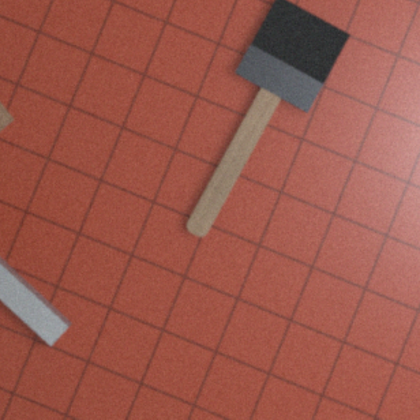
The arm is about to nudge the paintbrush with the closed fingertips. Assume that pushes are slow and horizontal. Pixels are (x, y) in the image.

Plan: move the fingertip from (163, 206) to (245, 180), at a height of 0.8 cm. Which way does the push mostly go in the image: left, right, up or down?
right

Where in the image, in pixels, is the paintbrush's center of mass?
(271, 93)

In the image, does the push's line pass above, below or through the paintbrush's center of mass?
Below it

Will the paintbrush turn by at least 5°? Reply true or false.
true
